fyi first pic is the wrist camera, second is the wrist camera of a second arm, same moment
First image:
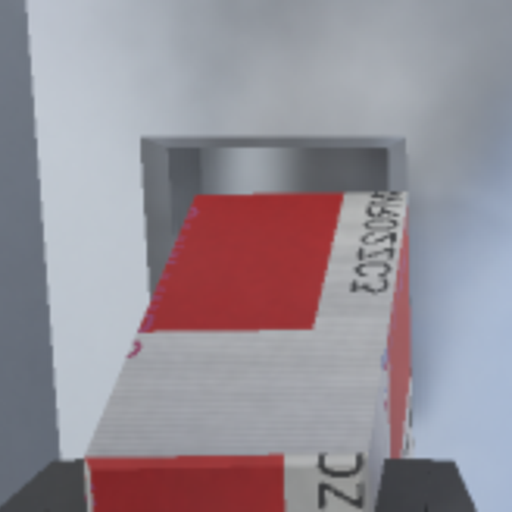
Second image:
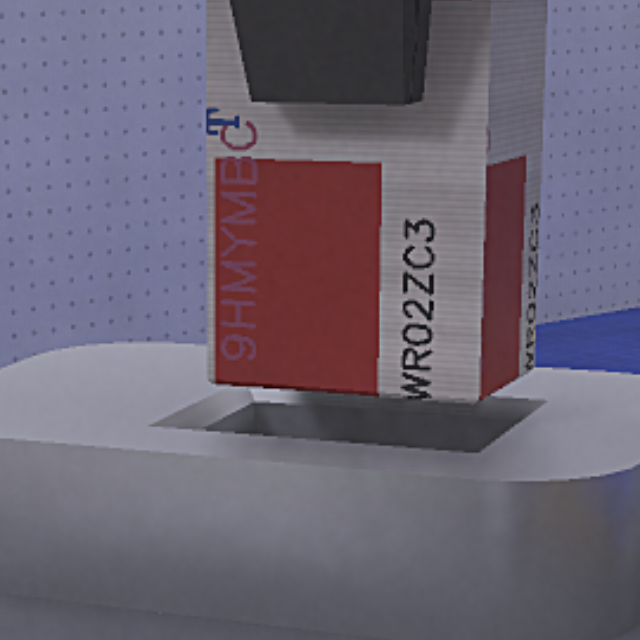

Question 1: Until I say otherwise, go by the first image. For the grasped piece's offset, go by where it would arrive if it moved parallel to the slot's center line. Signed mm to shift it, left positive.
2.3 mm
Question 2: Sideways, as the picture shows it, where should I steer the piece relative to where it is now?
Further left
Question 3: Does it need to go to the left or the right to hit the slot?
left
